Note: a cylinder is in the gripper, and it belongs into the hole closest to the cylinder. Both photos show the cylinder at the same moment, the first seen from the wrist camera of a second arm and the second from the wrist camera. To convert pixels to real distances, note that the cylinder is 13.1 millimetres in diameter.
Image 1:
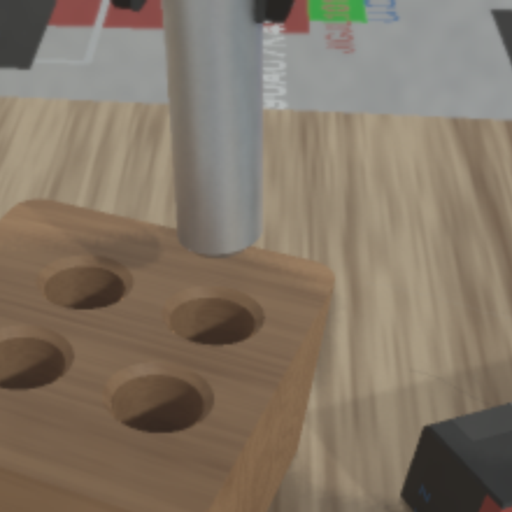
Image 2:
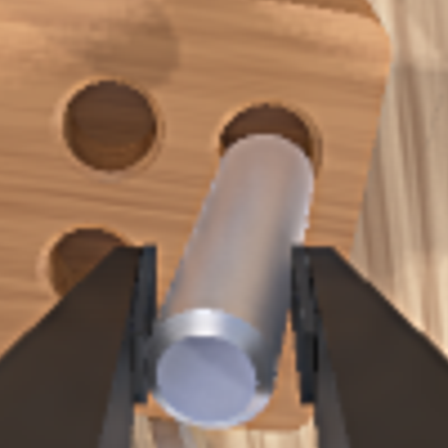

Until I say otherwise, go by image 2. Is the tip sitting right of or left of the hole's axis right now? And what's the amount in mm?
Left, 0.2 mm

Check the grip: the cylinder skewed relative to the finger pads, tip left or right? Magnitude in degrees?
Right, 8°

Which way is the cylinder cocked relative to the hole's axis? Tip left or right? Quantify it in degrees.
Right, 8°

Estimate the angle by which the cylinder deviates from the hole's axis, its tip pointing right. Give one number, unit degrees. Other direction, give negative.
8
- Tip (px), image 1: [220, 242]
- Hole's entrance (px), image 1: [212, 314]
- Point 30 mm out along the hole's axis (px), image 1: [234, 134]
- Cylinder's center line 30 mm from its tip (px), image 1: [213, 38]
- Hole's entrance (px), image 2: [266, 152]
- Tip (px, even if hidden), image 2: [266, 175]
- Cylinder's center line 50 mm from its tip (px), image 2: [215, 349]
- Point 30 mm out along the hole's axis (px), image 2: [274, 229]
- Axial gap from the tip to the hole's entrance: 12.6 mm
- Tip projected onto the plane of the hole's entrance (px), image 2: [263, 146]
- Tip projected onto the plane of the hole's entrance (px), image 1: [212, 311]

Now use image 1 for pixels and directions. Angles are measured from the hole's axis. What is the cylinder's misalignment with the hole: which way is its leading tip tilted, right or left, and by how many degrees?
Right, 8 degrees

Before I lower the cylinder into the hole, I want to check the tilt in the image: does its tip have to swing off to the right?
No

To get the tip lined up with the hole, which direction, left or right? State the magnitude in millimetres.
Right, 0.2 mm

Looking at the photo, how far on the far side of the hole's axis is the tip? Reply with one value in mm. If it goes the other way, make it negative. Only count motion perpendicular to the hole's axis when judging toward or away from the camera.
0.9
